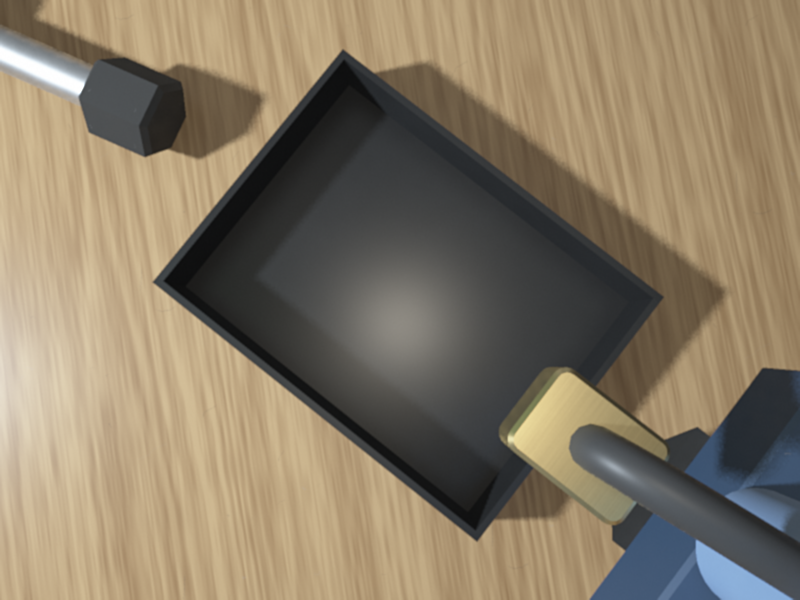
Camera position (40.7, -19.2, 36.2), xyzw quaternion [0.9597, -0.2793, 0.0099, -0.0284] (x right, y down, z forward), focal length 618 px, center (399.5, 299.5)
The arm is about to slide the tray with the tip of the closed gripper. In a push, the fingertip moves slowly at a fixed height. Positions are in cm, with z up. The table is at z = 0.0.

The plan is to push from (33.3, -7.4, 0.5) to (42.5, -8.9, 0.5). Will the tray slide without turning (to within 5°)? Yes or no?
No
